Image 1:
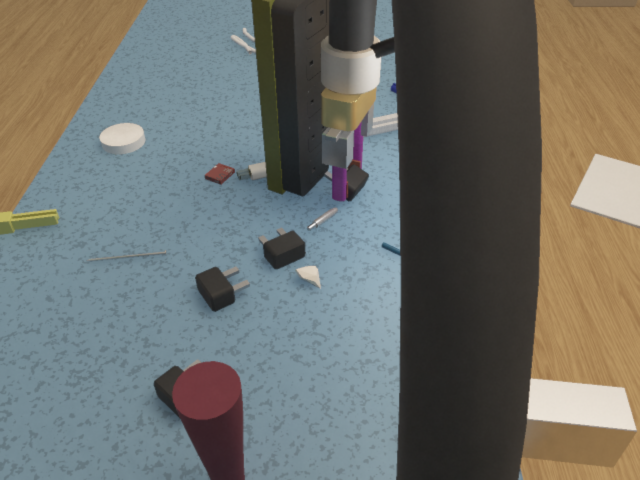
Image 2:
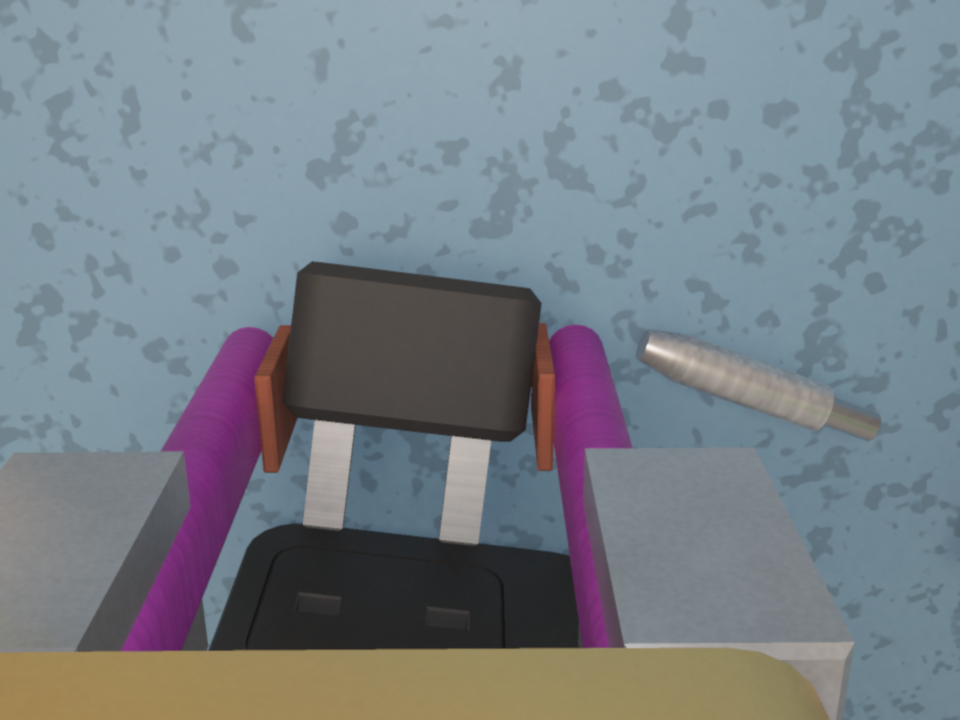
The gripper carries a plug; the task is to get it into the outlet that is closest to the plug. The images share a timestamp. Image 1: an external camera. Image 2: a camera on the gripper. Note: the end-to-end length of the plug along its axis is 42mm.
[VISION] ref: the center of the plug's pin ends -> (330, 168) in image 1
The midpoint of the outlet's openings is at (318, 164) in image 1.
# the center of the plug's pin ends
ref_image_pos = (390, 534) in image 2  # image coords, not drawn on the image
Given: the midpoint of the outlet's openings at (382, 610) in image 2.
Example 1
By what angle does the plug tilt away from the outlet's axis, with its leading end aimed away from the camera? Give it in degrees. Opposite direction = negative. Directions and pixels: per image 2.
-20

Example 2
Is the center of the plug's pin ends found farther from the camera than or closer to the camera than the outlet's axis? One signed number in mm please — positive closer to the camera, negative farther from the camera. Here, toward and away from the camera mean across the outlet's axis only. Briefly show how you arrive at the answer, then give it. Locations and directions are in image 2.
Image 2: leading end at (390, 534), outlet at (382, 610)
Image 1: leading end at (330, 168), outlet at (318, 164)
Let g be the gap along the axis, d the offset away from image 2's camera, and s the offset to the right in image 2
s ≈ -0.1 mm
In image 2 it looks 12.2 mm out along the axis: 0.8 g + 0.6 d = 12.2
In image 1 it looks -0.2 mm across the axis (down is positive): 0.76 d + 0.65 s = -0.2
Solving: g = 15.4 mm, d = -0.2 mm
=> 0.2
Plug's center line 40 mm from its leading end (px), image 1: (358, 187)
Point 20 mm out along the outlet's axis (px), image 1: (333, 169)
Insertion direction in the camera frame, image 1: [-0.86, -0.33, 0.38]
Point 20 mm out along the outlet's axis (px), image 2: (394, 509)
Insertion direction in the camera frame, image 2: [-0.13, 0.91, 0.39]
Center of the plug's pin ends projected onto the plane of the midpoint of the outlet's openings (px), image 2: (382, 611)
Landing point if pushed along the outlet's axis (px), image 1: (318, 164)
